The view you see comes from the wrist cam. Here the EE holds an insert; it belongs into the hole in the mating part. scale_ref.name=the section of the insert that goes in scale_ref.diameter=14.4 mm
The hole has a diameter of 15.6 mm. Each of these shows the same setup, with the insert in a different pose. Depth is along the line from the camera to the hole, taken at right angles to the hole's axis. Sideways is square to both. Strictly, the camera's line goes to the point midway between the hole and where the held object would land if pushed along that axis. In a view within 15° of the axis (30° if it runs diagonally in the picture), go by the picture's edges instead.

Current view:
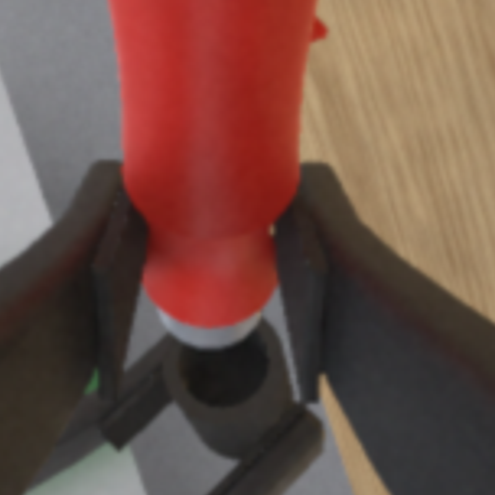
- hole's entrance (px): (223, 361)
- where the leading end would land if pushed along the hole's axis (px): (238, 369)

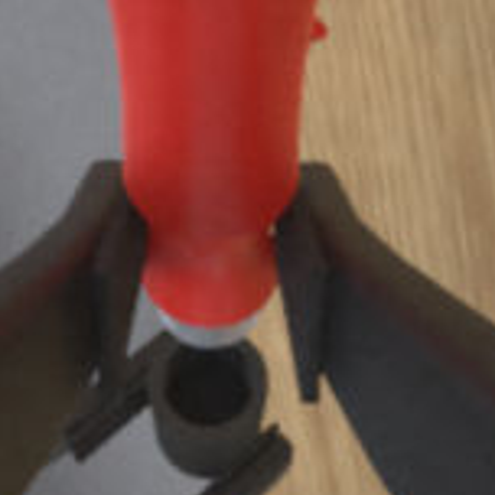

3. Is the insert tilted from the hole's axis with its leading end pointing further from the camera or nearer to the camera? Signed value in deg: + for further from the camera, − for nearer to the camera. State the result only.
0
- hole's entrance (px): (208, 380)
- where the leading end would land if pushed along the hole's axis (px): (209, 378)

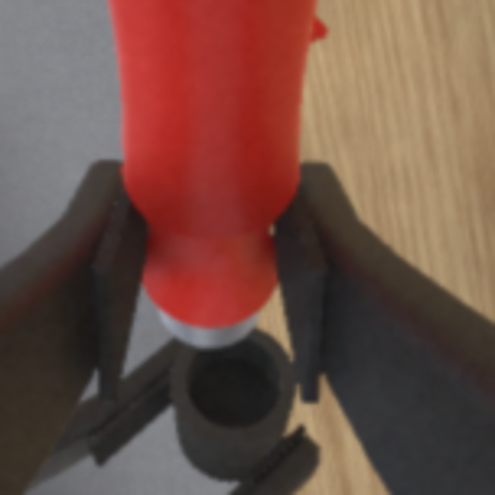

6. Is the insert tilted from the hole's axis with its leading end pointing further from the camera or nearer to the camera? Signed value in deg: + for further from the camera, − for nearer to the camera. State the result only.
0
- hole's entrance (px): (233, 380)
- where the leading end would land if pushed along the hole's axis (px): (210, 371)

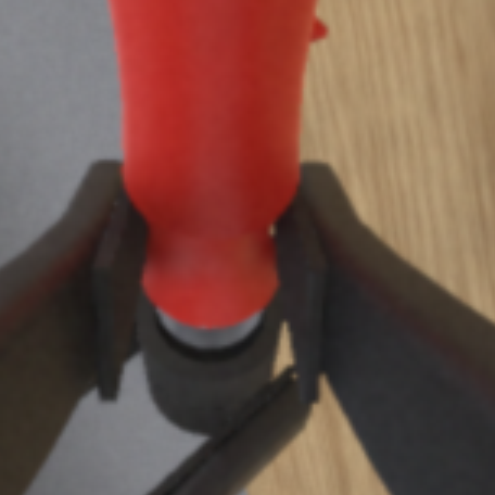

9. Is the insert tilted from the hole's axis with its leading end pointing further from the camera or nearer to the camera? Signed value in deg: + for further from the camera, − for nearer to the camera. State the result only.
0
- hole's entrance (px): (209, 309)
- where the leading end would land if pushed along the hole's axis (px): (209, 309)

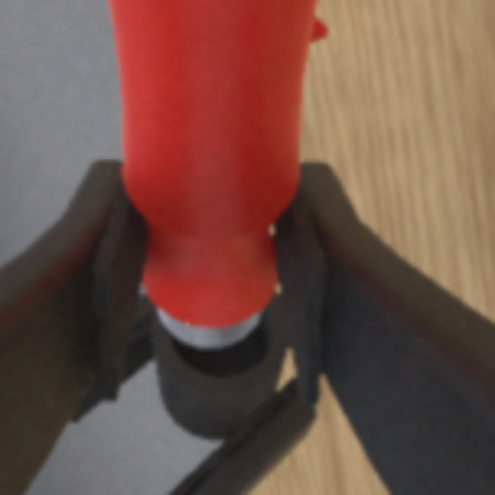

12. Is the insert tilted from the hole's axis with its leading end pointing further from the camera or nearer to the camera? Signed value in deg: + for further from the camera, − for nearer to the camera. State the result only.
-1
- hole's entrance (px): (221, 325)
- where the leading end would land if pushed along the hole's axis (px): (209, 329)

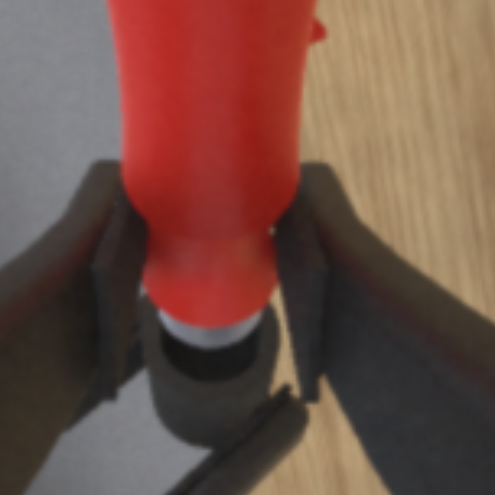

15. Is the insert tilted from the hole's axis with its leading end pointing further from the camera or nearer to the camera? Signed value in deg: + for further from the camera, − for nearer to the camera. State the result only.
0
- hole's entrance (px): (211, 331)
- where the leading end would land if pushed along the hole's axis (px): (209, 331)

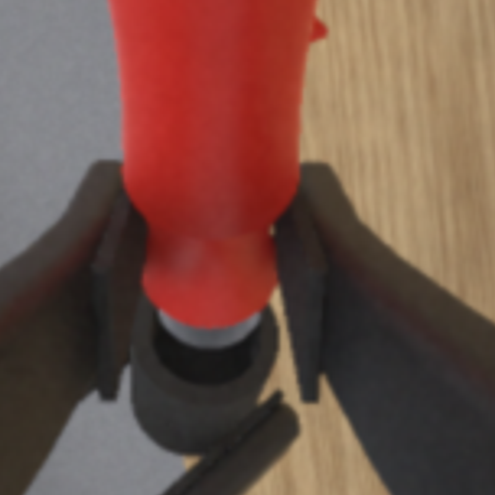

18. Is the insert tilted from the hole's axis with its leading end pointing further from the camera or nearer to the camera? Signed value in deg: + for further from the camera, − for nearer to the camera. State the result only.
2
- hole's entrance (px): (206, 331)
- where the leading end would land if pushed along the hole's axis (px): (206, 314)
